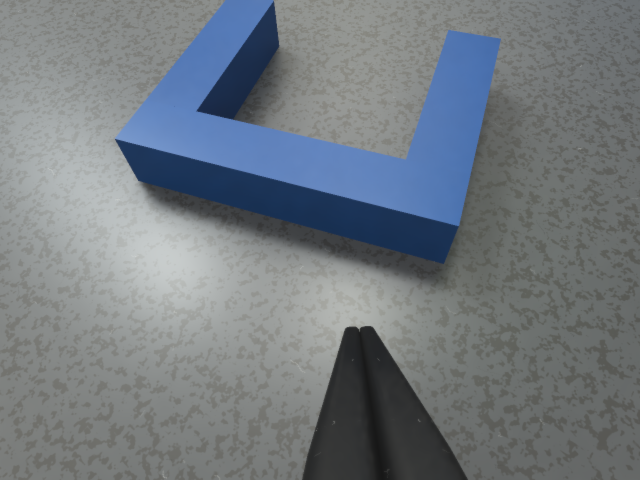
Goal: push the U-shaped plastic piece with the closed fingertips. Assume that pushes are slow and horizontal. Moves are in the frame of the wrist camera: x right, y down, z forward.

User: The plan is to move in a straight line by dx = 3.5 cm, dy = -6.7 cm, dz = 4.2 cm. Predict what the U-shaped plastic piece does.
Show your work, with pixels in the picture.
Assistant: The push goes from (359, 337) to (431, 163).
In the picture, it goes mostly up.
The center of mass is at (312, 127).
The push's line passes right of the center of mass.
Pushing up, right of the center of mass, turns it counterclockwise.
Answer: It slides, and turns counterclockwise by about 20° (seen from above).
